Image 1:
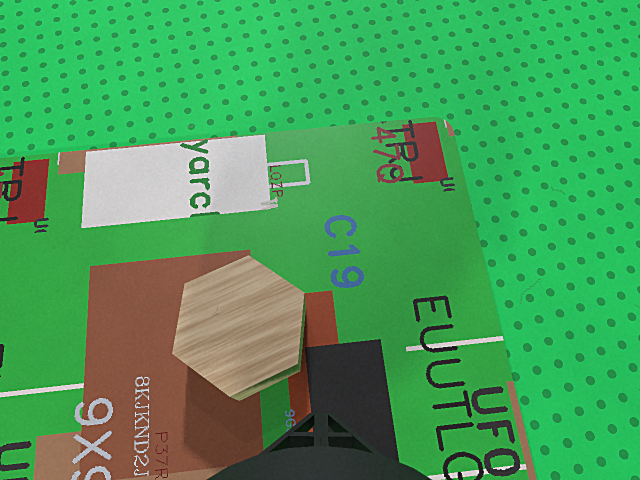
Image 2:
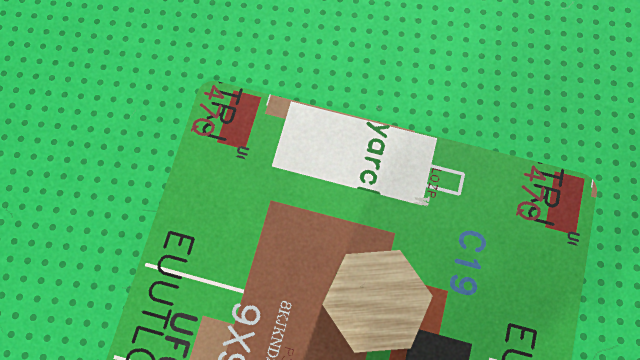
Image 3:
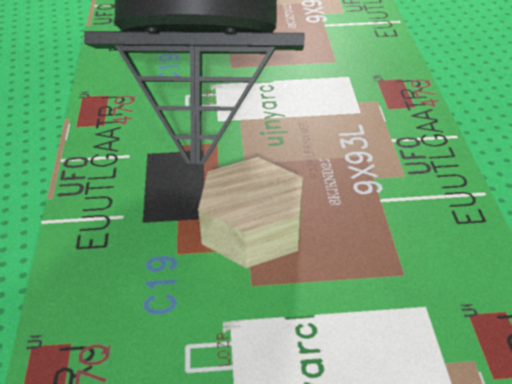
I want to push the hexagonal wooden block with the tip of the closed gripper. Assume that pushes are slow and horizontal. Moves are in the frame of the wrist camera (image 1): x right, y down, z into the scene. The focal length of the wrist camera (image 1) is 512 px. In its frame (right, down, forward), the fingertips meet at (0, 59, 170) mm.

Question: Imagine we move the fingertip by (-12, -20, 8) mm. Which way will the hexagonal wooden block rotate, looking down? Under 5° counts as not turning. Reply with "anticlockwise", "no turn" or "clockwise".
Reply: anticlockwise

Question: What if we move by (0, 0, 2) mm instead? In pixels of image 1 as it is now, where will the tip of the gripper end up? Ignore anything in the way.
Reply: (321, 416)
